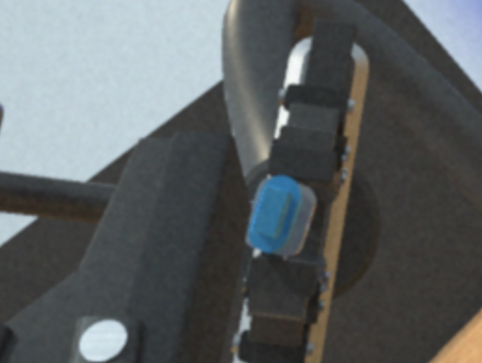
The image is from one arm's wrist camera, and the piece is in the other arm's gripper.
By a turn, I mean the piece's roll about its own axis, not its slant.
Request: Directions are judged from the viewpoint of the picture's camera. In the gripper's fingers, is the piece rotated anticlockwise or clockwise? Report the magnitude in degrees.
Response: clockwise, 8 degrees
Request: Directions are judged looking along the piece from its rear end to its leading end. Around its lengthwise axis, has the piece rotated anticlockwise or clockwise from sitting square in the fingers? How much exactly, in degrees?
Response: anticlockwise, 8 degrees
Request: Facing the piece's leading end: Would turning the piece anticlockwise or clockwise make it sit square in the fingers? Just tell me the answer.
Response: anticlockwise
